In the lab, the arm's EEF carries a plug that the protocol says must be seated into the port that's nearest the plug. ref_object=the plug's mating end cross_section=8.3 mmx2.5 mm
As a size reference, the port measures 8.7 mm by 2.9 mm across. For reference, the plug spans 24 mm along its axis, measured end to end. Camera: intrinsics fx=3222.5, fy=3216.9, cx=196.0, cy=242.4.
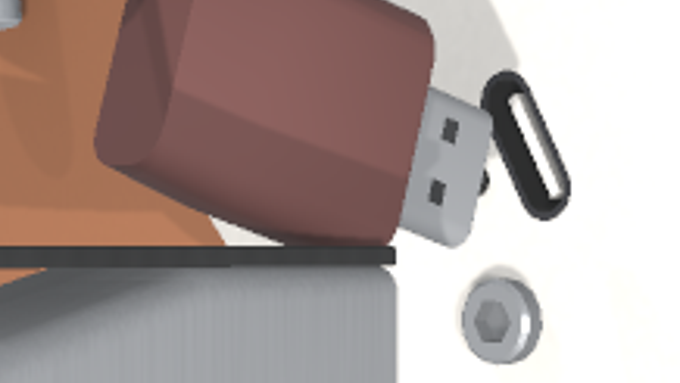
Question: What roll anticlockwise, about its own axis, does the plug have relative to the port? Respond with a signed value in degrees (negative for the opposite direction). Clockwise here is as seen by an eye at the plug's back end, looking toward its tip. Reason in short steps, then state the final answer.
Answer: Across its tip, its midline runs from x=455, y=248 to x=484, y=112
Matched to the port, that would run from x=481, y=239 to x=459, y=122
So it's rolled about 29° clockwise
Answer: -29
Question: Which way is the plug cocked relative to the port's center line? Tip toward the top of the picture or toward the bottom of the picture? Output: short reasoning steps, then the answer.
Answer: Tip at x=470, y=180
20 mm back along its center line: x=206, y=66
If it were straight, that would be at x=230, y=178
The difference has a component of 111.9 px toward the top of the picture
At about 18.84 px/mm, that's 111.9 / 18.84 = 5.9 mm
Its back end leans asin(5.9 / 20) = 17° that way, so its tip points toward the bottom of the picture
Answer: Down
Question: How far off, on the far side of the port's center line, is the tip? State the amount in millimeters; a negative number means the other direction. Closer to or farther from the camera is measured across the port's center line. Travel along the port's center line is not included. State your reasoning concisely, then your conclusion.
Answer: Tip at x=470, y=180, port at x=525, y=145
Gap along the axis ≈ 6.2 mm
Pushed straight in, it lands at x=537, y=181
Its miss has a component of 12.1 px nearer to the camera
Scale that way ≈ 13.57 px/mm
Offset = 12.1 / 13.57 = 0.9 mm
Answer: -0.9
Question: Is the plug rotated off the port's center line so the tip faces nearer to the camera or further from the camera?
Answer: Nearer
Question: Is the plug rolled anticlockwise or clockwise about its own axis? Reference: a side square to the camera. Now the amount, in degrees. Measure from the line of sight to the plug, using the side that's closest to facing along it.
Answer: Anticlockwise, 18 degrees
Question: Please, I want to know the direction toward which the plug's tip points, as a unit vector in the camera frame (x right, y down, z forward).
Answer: [0.75, 0.29, 0.59]
